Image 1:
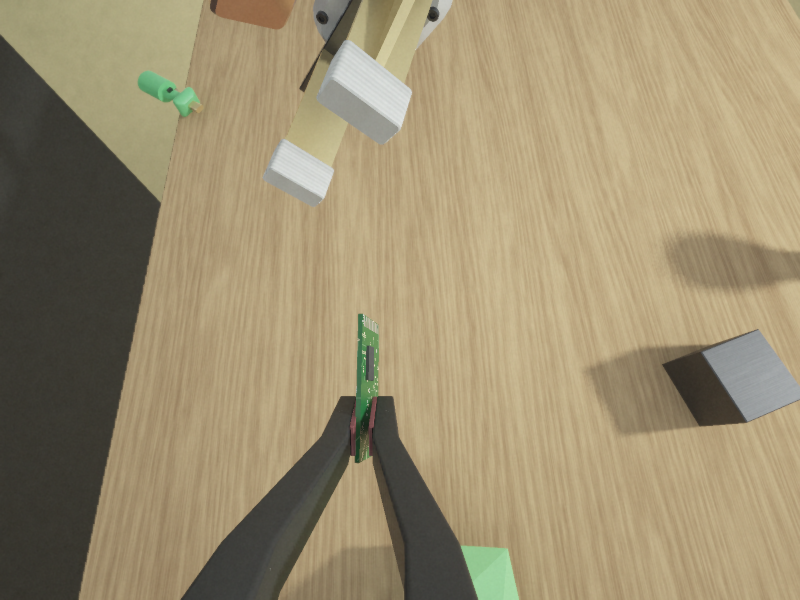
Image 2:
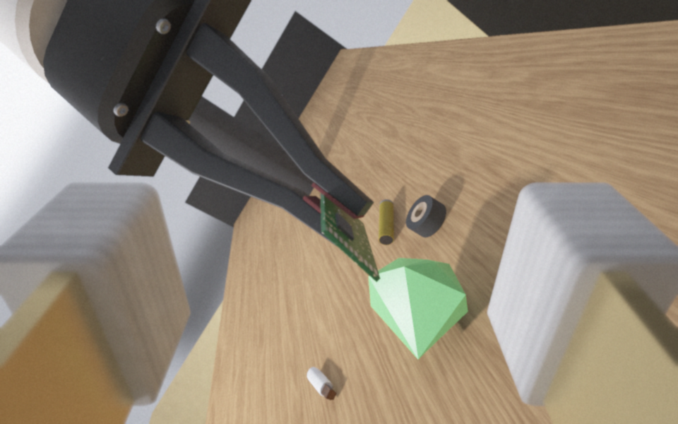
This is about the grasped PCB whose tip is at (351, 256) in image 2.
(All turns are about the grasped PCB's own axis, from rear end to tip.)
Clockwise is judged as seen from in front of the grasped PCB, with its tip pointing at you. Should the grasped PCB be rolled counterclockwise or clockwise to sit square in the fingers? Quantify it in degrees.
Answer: 11° counterclockwise

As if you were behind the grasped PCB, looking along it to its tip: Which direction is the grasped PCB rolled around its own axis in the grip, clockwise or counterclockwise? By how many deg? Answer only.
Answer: 11° counterclockwise
